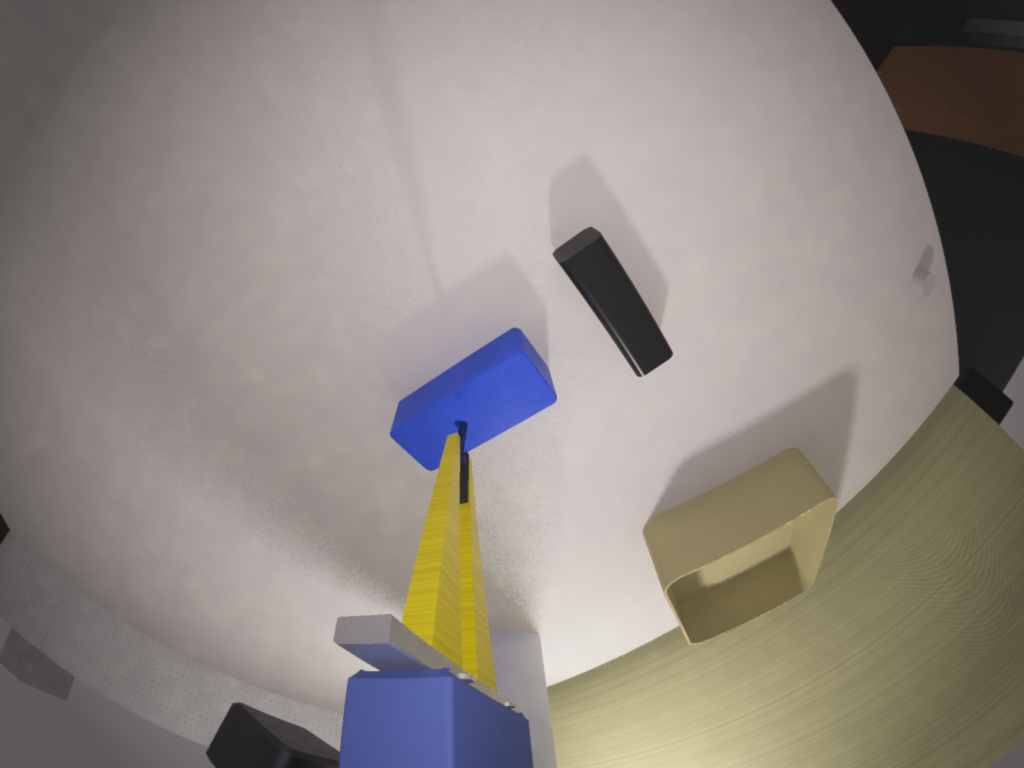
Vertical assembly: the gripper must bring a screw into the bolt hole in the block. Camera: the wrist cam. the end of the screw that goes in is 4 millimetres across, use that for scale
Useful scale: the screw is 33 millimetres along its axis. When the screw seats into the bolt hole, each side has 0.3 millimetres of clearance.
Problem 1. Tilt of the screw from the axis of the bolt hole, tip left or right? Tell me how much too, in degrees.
Right, 4°
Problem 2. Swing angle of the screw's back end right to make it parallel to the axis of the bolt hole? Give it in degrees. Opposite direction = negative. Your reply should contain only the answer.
4
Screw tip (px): (463, 424)
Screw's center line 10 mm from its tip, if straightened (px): (463, 437)
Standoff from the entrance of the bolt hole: 7.9 mm
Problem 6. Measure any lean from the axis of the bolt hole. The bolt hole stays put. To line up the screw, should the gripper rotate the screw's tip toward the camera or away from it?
Rotate the tip 10° toward the camera.
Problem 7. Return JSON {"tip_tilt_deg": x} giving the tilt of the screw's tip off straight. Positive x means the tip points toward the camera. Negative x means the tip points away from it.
{"tip_tilt_deg": -10}
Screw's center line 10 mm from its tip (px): (461, 434)
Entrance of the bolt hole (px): (459, 423)
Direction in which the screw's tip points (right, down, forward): [-0.03, -0.37, 0.93]
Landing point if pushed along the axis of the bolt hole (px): (464, 414)
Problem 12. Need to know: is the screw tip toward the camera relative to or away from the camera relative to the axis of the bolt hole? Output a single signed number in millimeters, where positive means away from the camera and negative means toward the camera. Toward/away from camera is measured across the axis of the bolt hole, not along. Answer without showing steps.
-6.1
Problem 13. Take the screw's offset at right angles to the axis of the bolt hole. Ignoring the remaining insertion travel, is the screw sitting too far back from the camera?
No.
